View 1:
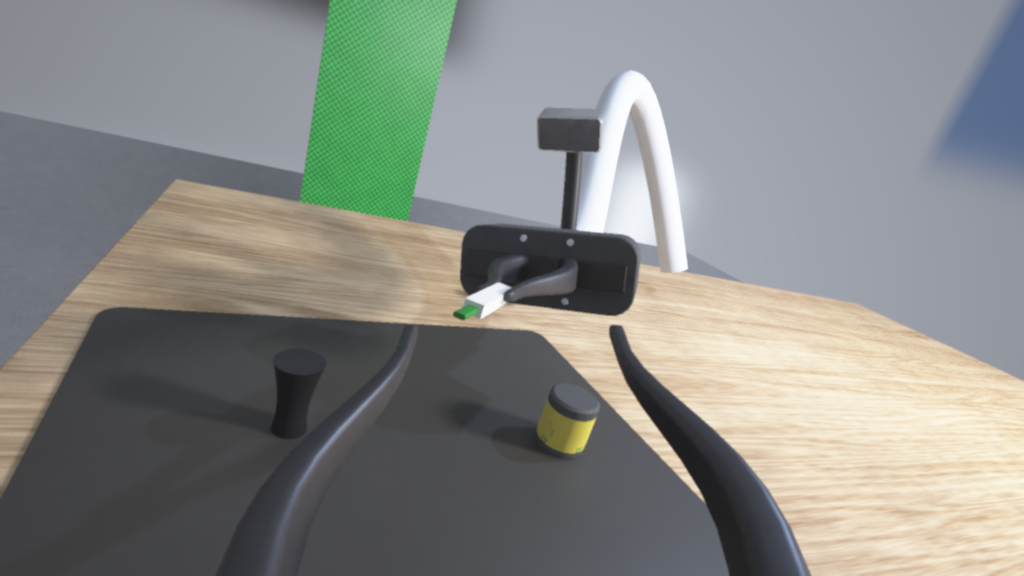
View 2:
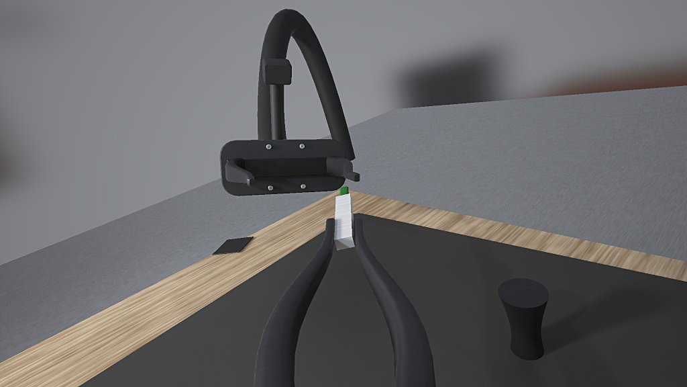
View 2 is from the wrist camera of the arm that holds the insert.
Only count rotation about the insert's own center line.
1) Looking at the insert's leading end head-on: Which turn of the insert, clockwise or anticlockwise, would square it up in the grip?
anticlockwise
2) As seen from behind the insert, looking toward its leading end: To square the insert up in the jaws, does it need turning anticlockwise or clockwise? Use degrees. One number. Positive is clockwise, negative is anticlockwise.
14.0
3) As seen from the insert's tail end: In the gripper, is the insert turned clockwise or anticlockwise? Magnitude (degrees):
14.0° anticlockwise
